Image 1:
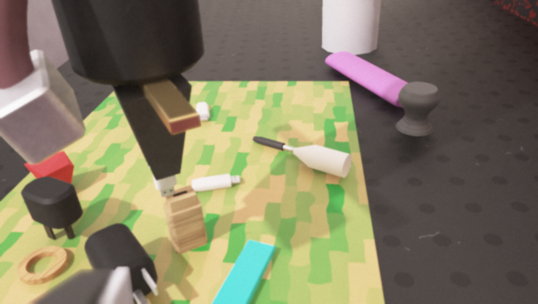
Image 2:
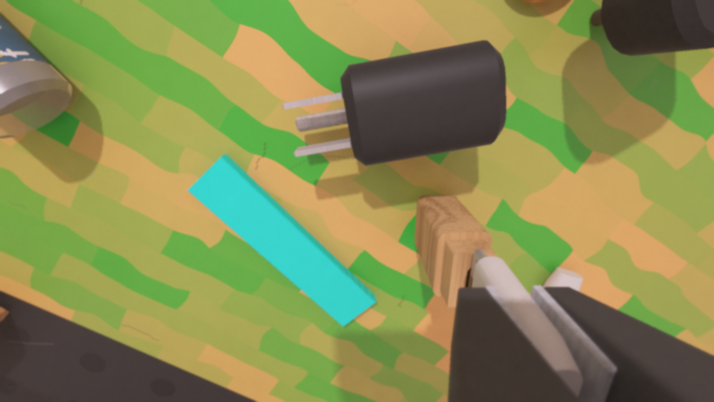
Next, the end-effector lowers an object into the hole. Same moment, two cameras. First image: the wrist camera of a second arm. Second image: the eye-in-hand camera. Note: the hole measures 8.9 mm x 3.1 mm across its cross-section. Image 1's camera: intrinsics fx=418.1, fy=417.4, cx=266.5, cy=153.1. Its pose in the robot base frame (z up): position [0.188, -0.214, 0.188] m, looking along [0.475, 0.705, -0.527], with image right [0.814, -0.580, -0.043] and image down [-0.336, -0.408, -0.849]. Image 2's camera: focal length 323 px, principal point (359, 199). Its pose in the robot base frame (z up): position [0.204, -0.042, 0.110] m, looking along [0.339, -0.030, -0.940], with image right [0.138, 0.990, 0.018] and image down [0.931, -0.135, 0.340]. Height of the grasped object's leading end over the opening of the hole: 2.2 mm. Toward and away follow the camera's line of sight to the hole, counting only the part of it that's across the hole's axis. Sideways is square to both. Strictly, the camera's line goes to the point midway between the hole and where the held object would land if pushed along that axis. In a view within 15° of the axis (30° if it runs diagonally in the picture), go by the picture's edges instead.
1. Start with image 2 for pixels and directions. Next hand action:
Shift the object 3.7 mm left and 6.0 mm away from the camera. Then push it straight in.
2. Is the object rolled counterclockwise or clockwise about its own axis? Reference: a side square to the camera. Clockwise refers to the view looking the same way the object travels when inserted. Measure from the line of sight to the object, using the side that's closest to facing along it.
clockwise
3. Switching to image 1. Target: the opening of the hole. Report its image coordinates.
(180, 193)
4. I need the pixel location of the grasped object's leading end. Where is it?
(168, 194)
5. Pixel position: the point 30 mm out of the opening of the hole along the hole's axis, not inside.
(172, 150)
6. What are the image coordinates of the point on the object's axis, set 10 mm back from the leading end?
(165, 181)
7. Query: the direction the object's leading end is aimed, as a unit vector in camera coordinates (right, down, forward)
[0.03, 0.83, 0.56]
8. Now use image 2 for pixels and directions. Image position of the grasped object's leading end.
(477, 263)
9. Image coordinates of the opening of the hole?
(471, 282)
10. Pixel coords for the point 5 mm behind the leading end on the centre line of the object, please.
(484, 274)
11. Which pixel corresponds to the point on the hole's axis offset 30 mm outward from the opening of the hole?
(531, 383)
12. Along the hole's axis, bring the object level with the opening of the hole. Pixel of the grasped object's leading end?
(474, 258)
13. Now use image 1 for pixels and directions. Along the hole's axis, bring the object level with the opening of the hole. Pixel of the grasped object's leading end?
(168, 197)
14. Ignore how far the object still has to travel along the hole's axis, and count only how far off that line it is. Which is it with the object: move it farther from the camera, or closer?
Move it farther from the camera, 1.5 mm.
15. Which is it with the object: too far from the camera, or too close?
Too close to the camera, 1.5 mm.
